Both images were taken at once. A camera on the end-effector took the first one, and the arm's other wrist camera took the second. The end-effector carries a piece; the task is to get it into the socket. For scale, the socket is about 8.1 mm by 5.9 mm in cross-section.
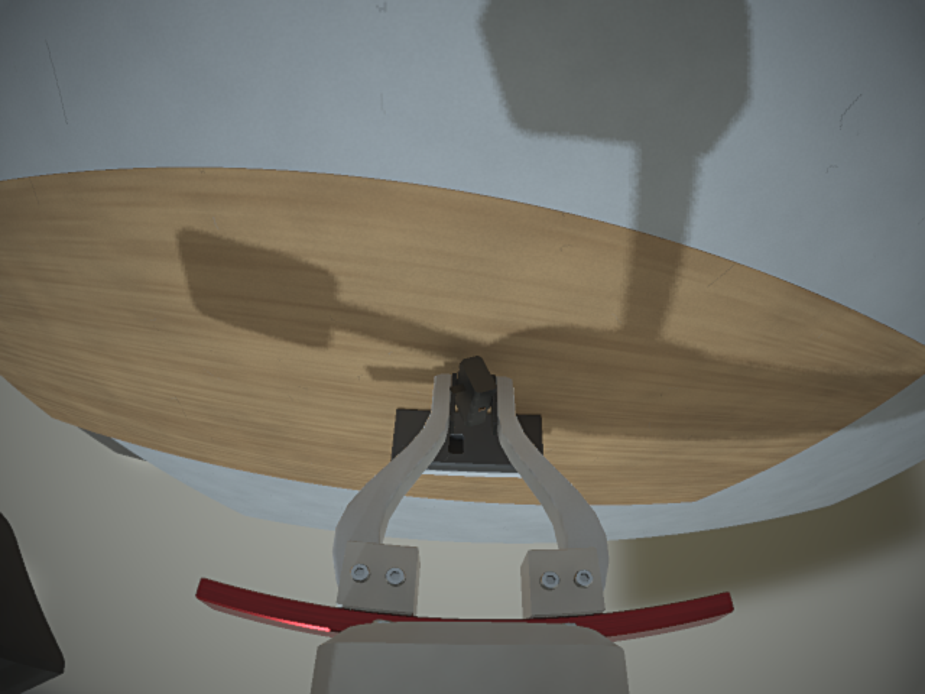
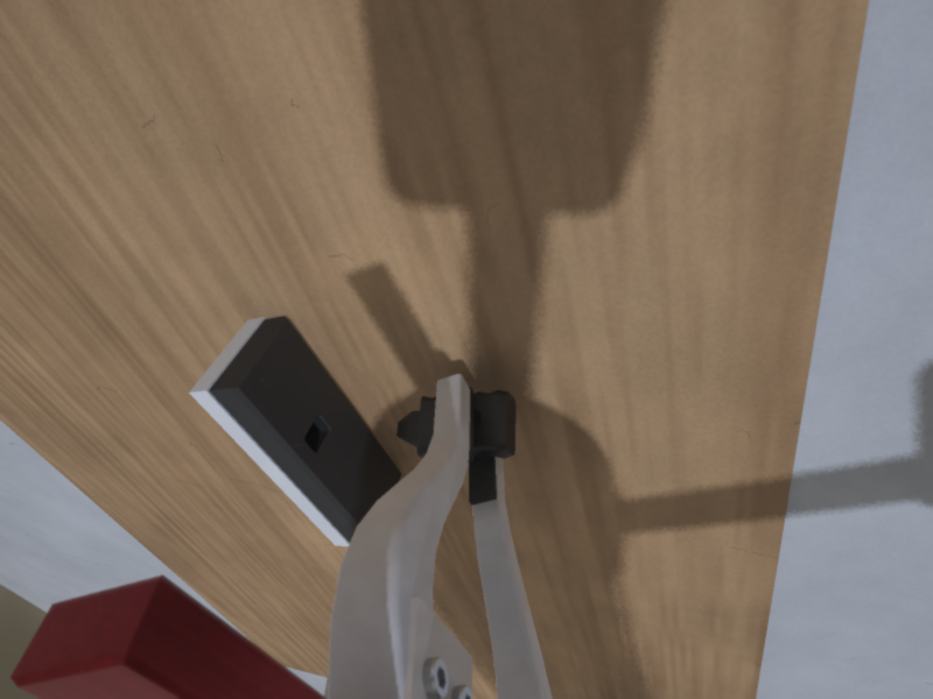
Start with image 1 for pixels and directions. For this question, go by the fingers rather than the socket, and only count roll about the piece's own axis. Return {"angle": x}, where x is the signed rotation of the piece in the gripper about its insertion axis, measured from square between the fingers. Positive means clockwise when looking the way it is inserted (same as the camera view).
{"angle": -24}
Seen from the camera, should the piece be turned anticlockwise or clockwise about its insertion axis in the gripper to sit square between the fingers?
Clockwise
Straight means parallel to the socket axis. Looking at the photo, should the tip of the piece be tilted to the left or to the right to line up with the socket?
To the right.
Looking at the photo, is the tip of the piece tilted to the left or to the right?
To the left.
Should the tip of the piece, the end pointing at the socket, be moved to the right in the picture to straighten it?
Yes
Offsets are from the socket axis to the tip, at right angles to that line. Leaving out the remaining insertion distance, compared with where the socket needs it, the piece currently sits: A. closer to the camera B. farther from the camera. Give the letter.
B
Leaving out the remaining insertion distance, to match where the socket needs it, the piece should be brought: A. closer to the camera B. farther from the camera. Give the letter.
A
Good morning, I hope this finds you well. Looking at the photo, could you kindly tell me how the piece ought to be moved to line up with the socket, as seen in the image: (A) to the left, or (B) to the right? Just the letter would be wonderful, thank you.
A
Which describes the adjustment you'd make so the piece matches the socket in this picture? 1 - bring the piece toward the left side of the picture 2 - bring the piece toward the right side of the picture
1
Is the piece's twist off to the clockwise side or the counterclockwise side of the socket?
counterclockwise
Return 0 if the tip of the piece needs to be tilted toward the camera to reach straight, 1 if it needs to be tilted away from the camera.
1
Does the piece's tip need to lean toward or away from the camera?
It needs to lean away from the camera.
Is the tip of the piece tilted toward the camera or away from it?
toward
